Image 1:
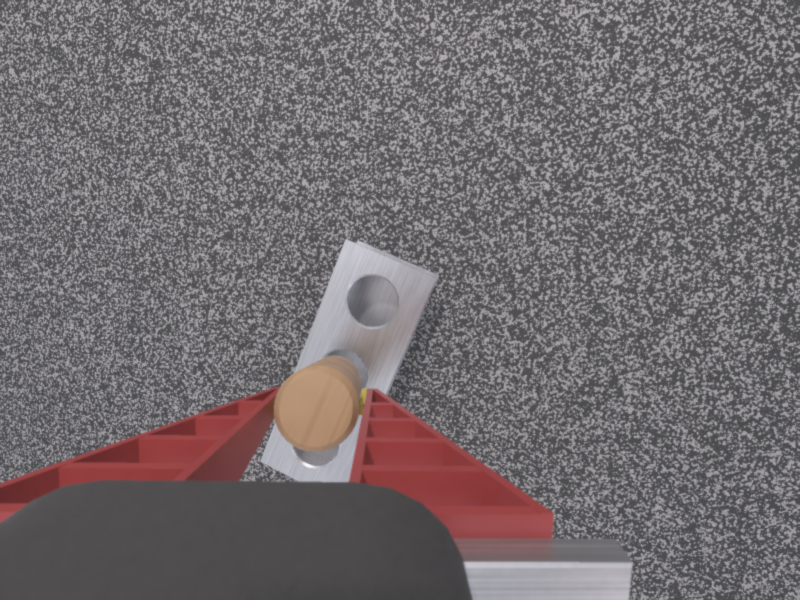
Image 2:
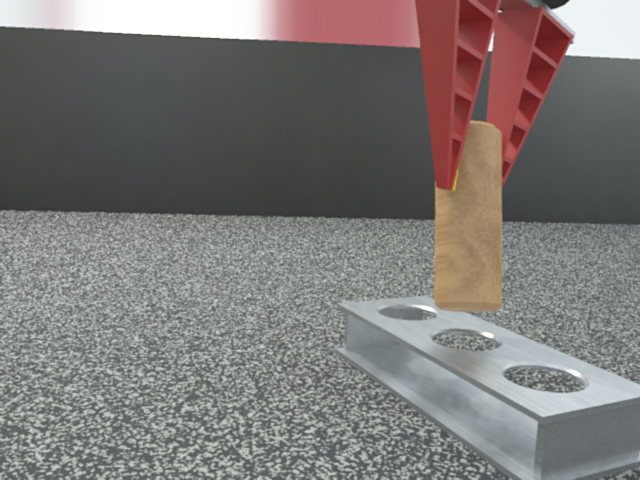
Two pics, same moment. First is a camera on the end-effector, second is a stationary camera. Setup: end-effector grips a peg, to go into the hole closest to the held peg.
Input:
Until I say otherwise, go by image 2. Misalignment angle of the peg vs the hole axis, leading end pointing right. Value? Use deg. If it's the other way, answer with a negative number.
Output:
4
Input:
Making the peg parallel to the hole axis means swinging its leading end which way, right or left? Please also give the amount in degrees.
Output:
4° left
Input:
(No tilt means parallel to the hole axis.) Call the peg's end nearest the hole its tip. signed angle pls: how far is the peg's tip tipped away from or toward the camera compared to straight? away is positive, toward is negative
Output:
-19°
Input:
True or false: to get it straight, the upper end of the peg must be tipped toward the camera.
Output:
True
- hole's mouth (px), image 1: [341, 375]
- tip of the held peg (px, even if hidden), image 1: [334, 382]
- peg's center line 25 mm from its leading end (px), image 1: [329, 388]
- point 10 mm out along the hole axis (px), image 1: [335, 381]
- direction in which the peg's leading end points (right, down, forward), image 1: [-0.09, 0.10, 0.99]
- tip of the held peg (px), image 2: [467, 310]
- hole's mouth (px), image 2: [465, 339]
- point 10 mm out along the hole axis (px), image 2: [467, 314]
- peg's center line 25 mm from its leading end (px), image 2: [467, 246]
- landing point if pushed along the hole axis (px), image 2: [465, 339]
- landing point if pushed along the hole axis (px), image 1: [341, 374]
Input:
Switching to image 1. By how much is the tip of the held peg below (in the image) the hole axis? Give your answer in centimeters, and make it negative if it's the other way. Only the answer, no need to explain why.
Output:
-0.01
